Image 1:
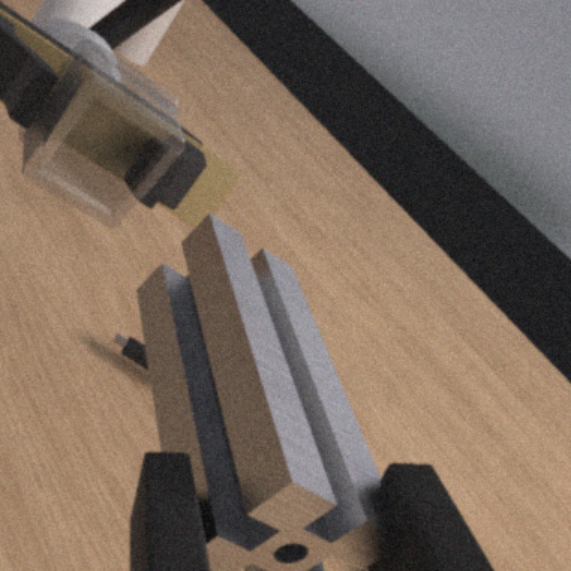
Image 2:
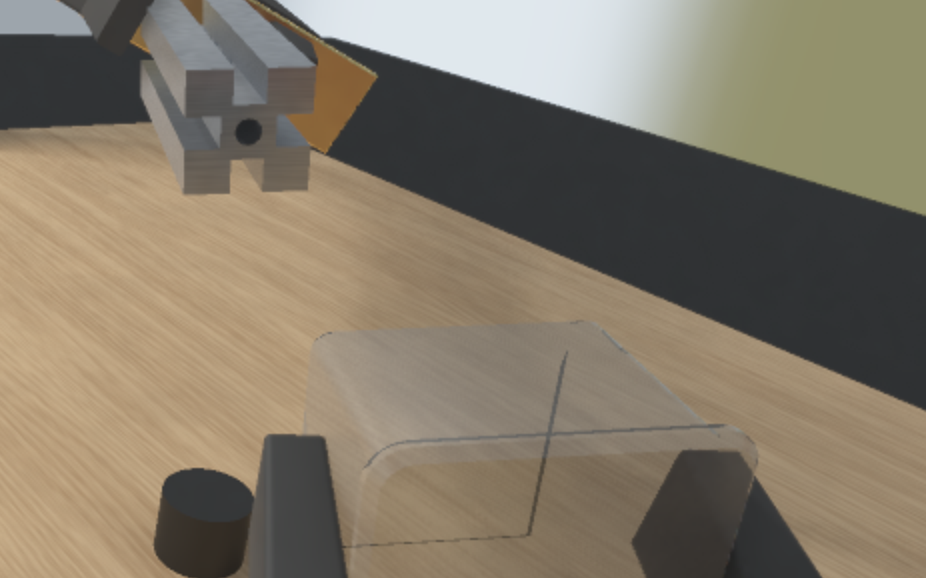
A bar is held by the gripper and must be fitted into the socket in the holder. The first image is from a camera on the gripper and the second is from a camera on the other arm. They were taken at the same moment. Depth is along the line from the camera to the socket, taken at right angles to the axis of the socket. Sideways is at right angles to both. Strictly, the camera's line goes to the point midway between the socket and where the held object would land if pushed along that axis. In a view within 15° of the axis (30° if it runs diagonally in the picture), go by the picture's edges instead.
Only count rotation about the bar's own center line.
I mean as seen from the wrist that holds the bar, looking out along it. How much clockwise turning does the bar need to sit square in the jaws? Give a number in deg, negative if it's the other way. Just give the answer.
-31

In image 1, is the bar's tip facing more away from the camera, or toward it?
Away
